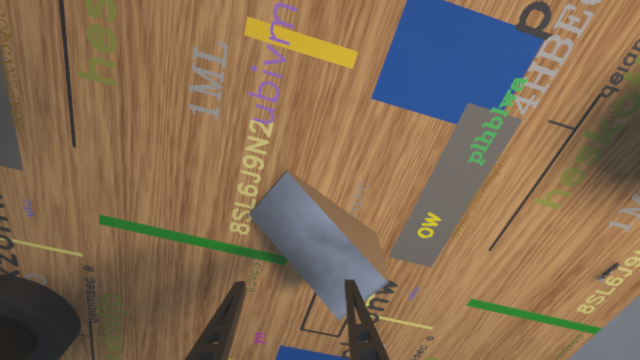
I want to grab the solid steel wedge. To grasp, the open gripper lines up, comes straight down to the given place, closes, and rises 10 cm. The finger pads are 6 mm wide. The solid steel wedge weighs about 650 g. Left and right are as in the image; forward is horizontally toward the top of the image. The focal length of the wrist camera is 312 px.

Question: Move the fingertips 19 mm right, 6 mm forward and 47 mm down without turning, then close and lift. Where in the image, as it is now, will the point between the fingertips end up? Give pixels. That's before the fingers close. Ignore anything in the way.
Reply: (330, 220)

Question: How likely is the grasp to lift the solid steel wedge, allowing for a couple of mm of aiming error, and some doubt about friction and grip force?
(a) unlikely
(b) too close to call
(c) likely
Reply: a

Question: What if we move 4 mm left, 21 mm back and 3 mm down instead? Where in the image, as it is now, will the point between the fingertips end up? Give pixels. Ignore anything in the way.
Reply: (289, 307)

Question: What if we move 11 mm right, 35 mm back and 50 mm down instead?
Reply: (318, 265)
